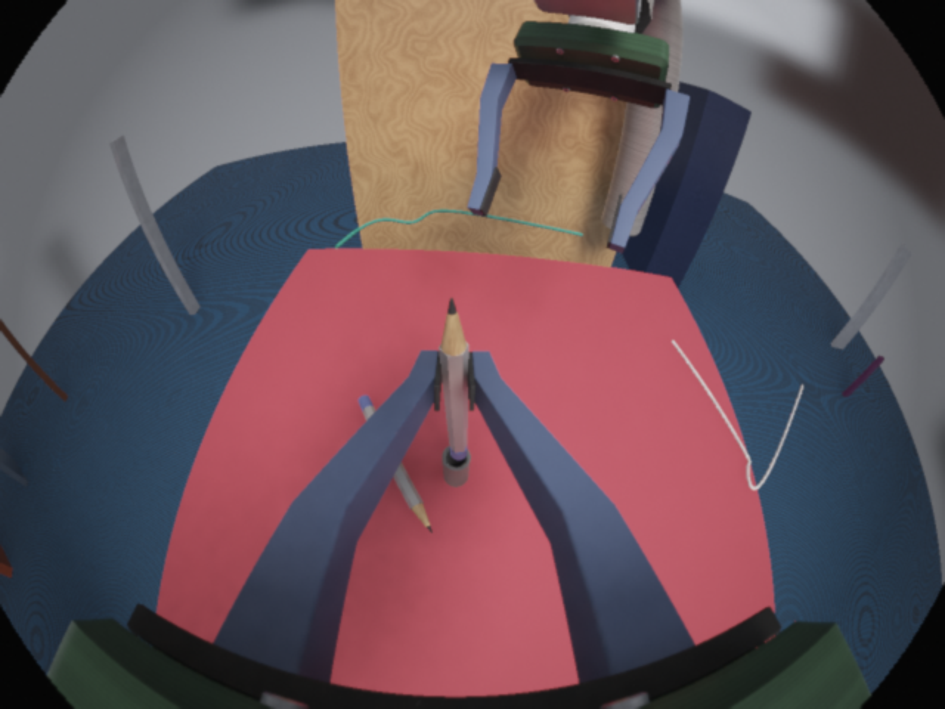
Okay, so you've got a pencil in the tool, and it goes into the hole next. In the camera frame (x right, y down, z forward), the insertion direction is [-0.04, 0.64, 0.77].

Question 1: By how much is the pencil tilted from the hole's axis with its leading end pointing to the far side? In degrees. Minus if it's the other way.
1

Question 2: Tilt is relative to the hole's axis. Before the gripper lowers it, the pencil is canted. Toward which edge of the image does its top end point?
Left

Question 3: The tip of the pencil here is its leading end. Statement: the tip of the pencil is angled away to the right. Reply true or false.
true

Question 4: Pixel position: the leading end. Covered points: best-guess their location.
(458, 452)

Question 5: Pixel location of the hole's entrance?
(456, 457)

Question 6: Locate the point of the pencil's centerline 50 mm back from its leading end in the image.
(456, 414)

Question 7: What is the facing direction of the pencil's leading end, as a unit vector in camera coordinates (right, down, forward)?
[0.00, 0.62, 0.78]

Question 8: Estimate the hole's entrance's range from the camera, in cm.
21.2 cm

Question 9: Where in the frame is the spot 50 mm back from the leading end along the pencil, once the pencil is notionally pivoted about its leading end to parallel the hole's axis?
(460, 412)

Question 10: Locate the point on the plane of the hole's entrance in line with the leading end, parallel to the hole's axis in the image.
(458, 459)

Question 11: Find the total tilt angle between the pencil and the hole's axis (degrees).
2°
